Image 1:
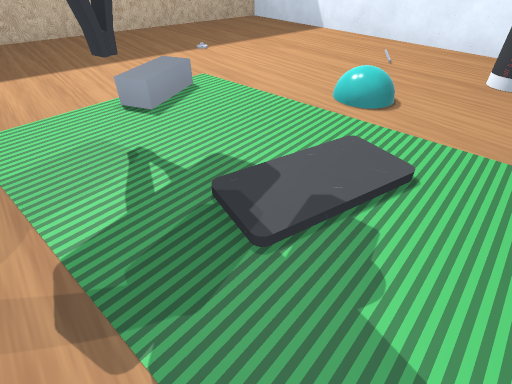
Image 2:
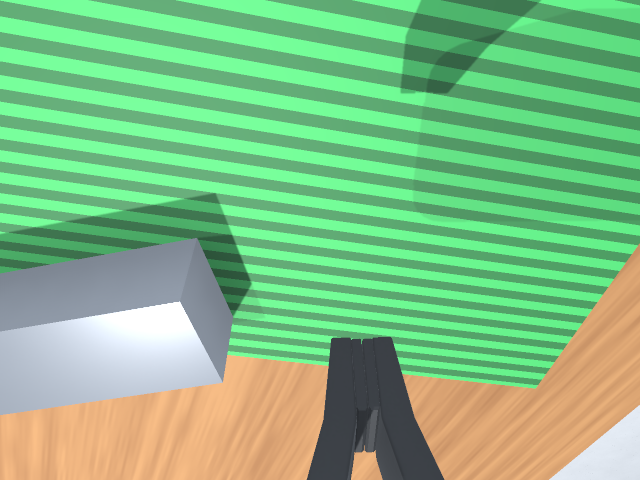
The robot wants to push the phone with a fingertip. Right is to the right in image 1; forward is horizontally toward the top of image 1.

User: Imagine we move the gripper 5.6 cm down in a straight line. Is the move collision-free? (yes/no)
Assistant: yes
